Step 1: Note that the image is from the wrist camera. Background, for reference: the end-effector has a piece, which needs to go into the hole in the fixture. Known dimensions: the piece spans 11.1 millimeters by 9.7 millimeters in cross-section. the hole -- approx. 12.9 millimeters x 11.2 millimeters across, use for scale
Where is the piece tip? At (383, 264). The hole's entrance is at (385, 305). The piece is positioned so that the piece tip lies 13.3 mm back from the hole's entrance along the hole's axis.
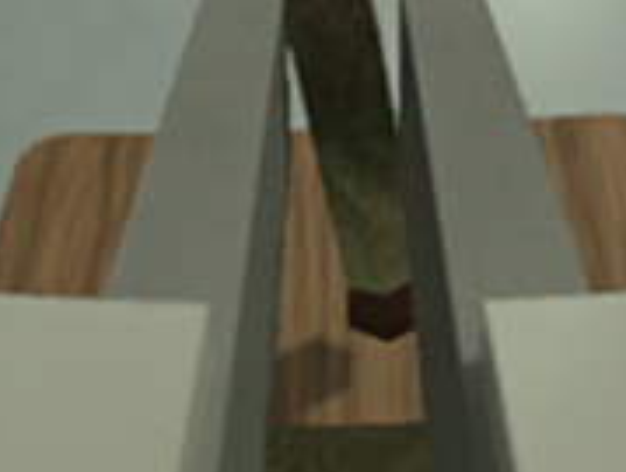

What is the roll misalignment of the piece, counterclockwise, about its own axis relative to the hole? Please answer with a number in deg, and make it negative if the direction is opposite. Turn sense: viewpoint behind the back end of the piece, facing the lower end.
0
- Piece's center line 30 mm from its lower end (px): (343, 77)
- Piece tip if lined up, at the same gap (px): (383, 242)
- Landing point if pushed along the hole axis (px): (385, 327)
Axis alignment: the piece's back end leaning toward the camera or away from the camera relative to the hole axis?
Away
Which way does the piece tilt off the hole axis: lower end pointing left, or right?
Right
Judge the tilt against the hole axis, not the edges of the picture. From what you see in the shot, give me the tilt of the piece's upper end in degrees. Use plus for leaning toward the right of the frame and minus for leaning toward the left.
-7°
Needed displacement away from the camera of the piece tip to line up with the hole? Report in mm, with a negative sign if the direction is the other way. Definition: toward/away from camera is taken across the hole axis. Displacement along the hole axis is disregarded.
+3.8
